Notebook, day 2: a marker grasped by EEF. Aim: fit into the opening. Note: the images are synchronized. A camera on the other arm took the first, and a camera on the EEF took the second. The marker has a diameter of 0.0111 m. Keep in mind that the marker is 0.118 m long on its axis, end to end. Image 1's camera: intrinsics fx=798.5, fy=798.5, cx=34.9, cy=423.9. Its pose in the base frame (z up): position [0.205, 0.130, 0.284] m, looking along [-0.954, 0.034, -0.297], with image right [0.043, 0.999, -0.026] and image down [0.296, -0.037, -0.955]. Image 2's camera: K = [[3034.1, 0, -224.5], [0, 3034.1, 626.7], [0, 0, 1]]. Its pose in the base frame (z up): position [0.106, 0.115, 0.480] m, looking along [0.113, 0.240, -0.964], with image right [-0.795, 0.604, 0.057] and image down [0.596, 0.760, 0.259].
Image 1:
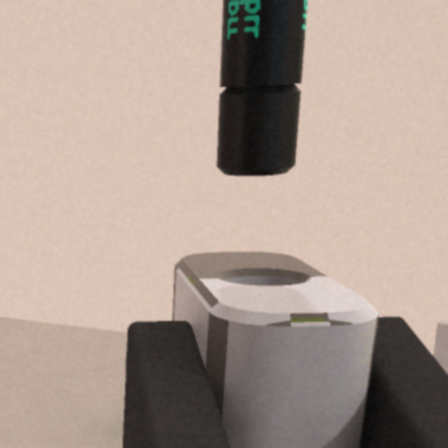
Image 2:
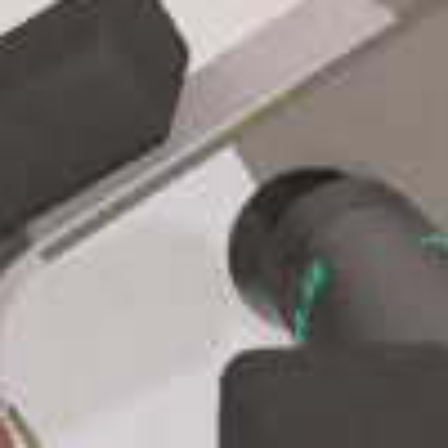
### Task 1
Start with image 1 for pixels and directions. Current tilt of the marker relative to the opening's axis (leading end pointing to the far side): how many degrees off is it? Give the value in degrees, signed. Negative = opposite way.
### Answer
2
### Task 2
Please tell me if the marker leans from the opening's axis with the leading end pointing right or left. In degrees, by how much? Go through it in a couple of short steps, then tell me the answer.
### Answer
Leading end at [255, 172]
10 mm back along its center line: [259, 98]
If it were straight, that would be at [260, 98]
The difference has a component of 1.2 px left
At about 7.32 px/mm, that's 1.2 / 7.32 = 0.2 mm
Its rear end leans asin(0.2 / 10) = 1° that way, so its leading end points right
Answer: 1 degree right
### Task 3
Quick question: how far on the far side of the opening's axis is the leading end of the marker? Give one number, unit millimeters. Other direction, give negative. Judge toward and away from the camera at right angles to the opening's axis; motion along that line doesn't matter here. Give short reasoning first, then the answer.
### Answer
Image 1: leading end at [255, 172], opening at [263, 276]
Image 2: leading end at [348, 260], opening at [313, 253]
Let g be the gap along the axis, d the offset away from image 1's camera, and s the offset to the right in image 1
s ≈ -2.3 mm
In image 1 it looks 14.9 mm out along the axis: 0.98 g + 0.19 d = 14.9
In image 2 it looks 1.3 mm across the axis (right is positive): 0.91 d - 0.41 s = 1.3
Solving: g = 15.1 mm, d = 0.4 mm
Answer: 0.4
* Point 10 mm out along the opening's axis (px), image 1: [268, 208]
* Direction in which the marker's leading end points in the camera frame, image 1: [0.05, 0.92, 0.40]
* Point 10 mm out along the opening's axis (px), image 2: [338, 280]
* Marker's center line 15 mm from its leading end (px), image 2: [380, 306]
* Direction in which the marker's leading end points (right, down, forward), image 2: [0.05, -0.30, 0.95]
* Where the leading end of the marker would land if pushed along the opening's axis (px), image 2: [309, 221]
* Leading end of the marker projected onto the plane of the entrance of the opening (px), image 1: [247, 275]
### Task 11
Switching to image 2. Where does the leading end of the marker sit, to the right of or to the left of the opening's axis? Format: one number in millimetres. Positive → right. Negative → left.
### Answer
-0.4
